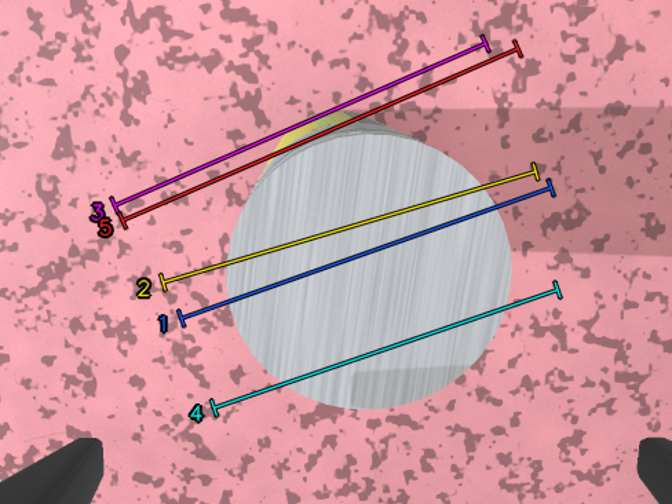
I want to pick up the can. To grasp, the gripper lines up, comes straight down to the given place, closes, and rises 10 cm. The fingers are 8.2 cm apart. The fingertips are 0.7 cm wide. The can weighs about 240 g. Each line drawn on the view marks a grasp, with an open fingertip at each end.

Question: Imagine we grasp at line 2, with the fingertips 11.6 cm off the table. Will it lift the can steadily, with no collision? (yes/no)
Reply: yes
